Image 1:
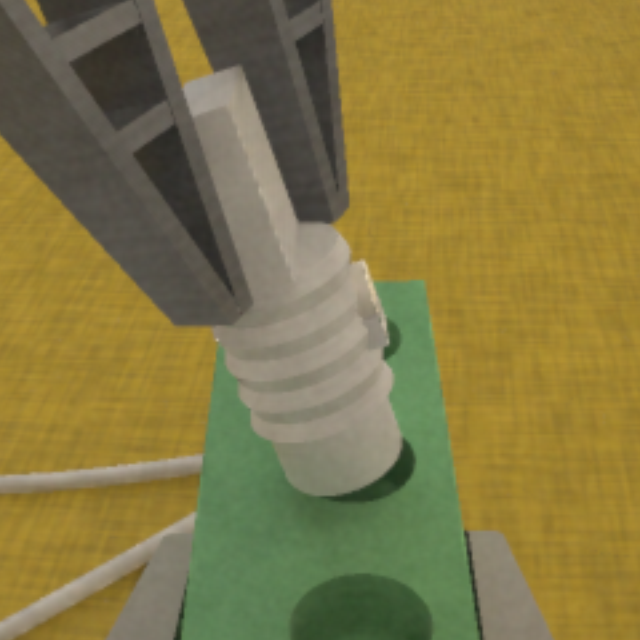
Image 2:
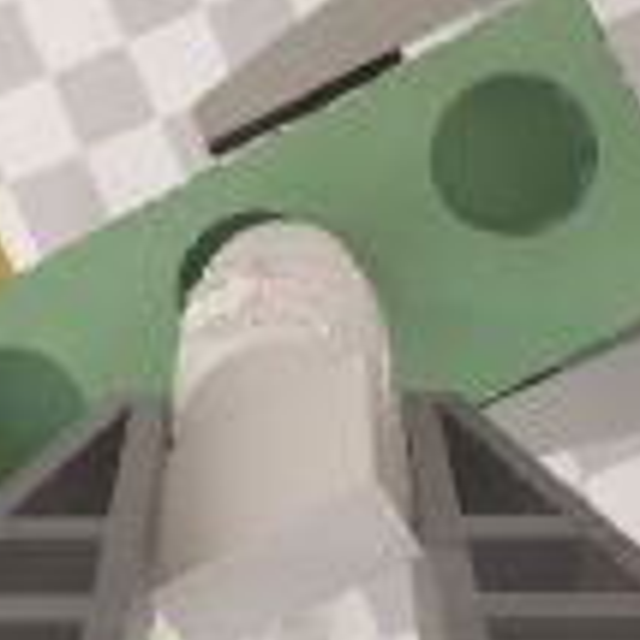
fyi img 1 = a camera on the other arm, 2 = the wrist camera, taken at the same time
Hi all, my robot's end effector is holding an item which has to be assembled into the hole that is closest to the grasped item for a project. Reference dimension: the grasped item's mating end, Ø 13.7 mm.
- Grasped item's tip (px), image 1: [345, 459]
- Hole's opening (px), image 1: [354, 460]
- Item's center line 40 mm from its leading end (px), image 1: [219, 129]
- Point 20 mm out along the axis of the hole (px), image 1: [350, 315]
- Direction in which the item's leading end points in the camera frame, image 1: [0.31, 0.86, 0.41]
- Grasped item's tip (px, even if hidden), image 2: [283, 294]
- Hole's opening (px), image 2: [257, 292]
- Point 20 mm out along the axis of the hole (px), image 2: [246, 317]
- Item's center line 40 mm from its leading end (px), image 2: [284, 540]
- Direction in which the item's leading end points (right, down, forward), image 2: [0.00, -0.41, 0.91]
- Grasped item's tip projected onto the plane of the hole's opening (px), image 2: [284, 292]
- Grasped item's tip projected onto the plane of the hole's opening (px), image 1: [345, 472]
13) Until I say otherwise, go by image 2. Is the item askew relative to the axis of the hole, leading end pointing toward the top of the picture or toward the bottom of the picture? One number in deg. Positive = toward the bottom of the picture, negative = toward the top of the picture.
-17
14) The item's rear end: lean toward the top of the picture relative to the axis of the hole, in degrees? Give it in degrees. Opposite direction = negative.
-17
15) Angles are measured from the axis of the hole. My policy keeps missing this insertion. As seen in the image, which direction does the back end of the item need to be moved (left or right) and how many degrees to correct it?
Left, 2 degrees
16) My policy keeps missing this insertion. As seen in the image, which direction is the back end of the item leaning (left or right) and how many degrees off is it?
Right, 2 degrees
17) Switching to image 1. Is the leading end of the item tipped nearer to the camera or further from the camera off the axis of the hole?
Nearer
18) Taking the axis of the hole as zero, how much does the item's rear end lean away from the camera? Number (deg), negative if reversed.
7
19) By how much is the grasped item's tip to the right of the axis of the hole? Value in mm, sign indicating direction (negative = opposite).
-1
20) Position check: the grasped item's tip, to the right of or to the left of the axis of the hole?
Left
